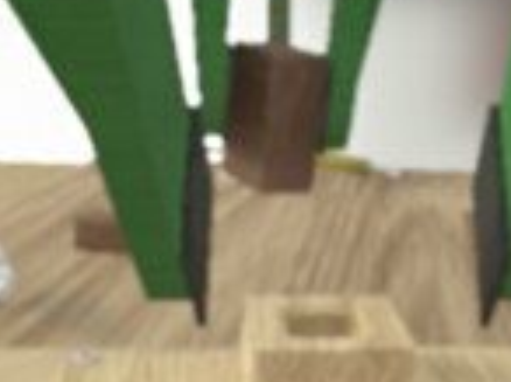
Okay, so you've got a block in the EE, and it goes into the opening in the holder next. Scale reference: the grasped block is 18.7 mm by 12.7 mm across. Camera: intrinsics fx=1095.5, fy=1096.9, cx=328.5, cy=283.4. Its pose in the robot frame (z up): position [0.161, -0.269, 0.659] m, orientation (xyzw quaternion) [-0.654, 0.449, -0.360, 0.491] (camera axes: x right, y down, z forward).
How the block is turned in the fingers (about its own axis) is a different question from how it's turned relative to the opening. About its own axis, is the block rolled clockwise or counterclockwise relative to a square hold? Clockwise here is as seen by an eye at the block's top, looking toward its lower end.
Counterclockwise
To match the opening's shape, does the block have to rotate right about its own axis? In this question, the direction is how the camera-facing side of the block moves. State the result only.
No
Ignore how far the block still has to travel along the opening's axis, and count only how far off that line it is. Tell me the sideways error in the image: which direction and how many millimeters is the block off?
Left, 12.8 mm
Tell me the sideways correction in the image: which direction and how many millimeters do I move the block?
Right, 12.8 mm
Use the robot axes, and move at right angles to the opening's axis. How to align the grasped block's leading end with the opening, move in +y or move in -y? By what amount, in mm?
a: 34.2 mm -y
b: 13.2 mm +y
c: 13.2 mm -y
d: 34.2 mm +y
c
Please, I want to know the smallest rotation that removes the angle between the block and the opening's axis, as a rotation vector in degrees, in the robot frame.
[-6, 2, 0]
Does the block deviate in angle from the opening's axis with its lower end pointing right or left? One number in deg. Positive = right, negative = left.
-5
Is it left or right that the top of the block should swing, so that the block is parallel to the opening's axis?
Left
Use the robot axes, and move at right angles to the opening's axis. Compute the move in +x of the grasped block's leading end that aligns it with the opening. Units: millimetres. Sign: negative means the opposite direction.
1.3
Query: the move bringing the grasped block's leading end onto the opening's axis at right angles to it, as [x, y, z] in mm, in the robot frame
[1.3, -13.2, 0.0]
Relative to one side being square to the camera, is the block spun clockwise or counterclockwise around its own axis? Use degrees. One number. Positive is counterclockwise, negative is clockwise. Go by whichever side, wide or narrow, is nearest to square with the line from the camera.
31
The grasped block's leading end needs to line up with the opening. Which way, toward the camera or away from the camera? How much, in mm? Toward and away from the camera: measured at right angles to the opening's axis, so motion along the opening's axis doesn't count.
Hard to tell from this view: probably between 11.0 mm toward and 0.0 mm. A closer look or another angle would help.
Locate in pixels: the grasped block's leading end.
(265, 183)
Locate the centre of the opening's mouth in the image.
(324, 320)
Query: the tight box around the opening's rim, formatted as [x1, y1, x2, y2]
[284, 305, 368, 336]
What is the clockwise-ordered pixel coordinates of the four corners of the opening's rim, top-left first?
(284, 305), (354, 305), (368, 336), (291, 336)
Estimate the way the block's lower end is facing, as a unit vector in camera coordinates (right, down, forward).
[-0.12, 0.94, 0.32]
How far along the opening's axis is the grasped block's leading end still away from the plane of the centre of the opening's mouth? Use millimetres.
27.9 mm
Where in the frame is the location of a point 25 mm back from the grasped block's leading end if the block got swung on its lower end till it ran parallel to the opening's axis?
(267, 59)
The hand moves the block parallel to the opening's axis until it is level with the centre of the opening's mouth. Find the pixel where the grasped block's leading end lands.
(263, 314)
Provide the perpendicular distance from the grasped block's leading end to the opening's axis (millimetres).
13.3 mm
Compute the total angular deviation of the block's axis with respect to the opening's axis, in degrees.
6°
